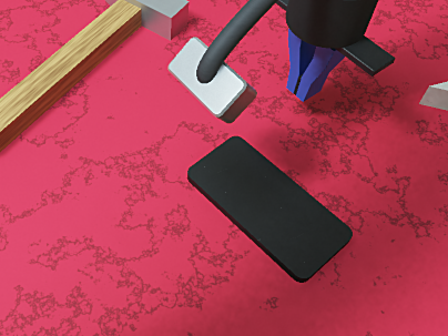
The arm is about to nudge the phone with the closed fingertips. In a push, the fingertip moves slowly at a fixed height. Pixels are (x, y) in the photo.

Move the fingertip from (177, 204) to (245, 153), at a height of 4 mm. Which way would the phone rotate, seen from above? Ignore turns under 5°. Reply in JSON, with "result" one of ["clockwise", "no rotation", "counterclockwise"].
{"result": "clockwise"}
